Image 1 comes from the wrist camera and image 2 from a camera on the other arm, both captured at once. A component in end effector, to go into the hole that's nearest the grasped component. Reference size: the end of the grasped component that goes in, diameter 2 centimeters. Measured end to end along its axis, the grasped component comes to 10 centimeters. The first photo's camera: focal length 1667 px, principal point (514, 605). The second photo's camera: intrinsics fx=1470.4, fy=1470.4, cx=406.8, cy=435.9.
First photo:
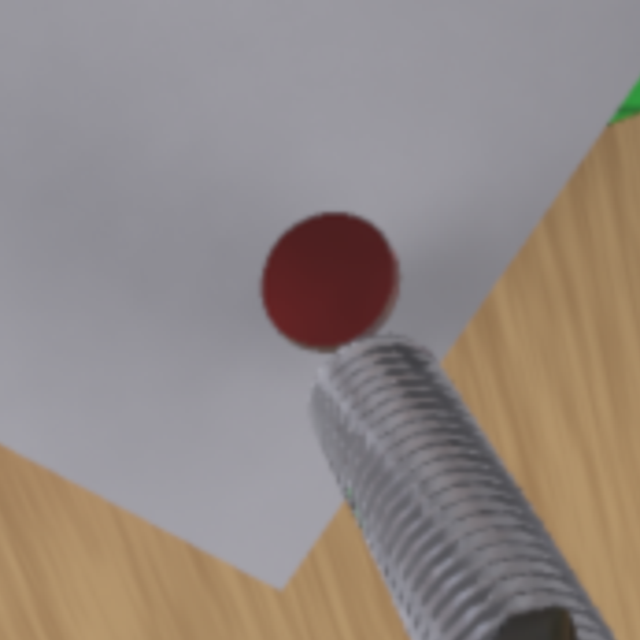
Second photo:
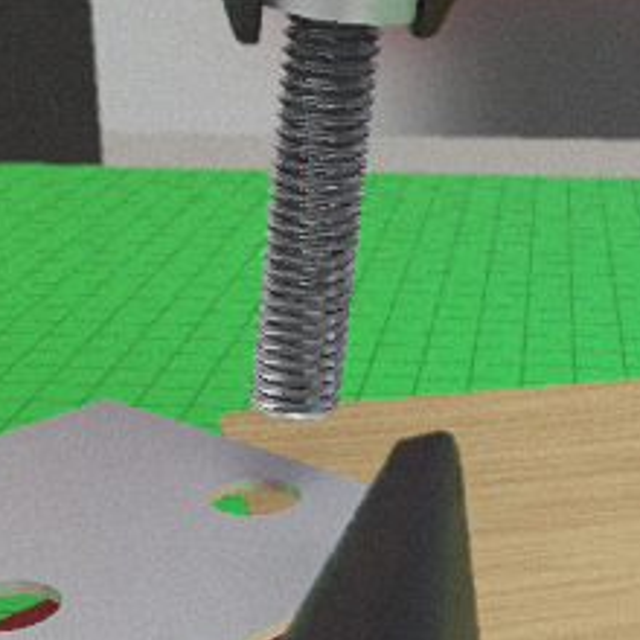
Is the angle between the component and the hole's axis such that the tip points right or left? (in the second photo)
Left
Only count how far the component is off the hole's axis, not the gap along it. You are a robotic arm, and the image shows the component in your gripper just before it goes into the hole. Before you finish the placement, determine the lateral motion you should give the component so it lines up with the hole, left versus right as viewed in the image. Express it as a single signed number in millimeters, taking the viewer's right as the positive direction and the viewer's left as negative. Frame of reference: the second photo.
-9 mm
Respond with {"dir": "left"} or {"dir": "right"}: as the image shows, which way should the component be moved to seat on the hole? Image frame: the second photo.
{"dir": "left"}
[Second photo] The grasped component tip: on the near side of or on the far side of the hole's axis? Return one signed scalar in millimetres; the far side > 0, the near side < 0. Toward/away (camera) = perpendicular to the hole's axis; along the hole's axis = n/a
-1
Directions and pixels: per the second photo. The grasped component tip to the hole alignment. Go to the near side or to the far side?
Far side
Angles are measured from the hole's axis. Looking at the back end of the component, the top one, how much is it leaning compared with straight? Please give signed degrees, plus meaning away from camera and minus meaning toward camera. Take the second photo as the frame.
-3°
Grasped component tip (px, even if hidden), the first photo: (377, 398)
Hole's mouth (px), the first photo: (331, 283)
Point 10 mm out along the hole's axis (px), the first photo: (351, 304)
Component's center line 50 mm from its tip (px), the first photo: (490, 604)
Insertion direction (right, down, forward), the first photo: [-0.36, -0.45, 0.82]
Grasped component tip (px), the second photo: (294, 403)
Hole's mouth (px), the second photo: (254, 496)
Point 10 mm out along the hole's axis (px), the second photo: (253, 454)
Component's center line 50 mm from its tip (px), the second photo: (317, 177)
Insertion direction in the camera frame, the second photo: [0.00, 0.93, 0.36]
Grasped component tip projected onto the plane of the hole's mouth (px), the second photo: (297, 496)
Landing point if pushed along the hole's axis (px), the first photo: (333, 346)
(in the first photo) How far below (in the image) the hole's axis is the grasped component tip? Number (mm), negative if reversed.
9
